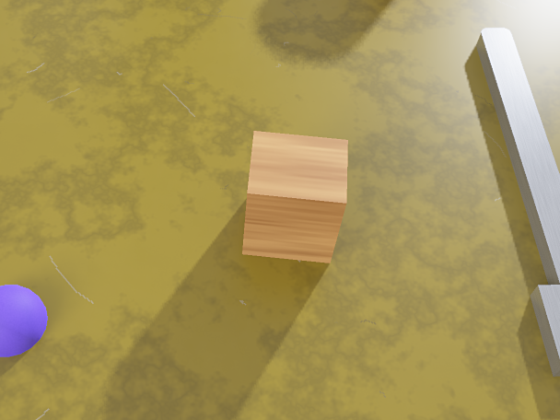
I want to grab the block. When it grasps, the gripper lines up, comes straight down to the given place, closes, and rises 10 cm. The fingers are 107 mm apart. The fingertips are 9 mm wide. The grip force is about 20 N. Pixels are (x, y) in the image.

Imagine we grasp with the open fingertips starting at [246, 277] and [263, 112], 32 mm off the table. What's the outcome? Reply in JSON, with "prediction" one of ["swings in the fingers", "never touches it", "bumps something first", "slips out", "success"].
{"prediction": "success"}
